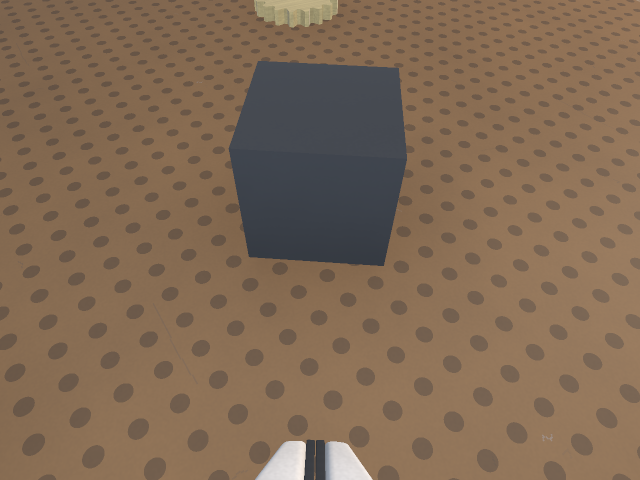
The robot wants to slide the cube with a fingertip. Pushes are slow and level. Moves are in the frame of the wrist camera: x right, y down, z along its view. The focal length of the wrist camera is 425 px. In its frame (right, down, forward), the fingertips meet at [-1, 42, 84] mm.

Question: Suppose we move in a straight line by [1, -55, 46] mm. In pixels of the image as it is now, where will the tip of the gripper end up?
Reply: [319, 197]

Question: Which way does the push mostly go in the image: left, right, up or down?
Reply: up

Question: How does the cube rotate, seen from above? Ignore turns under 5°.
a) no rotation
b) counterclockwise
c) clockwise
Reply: a

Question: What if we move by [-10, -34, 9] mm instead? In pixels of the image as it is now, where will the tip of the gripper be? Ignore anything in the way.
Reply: [269, 272]

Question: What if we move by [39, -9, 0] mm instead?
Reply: [510, 403]
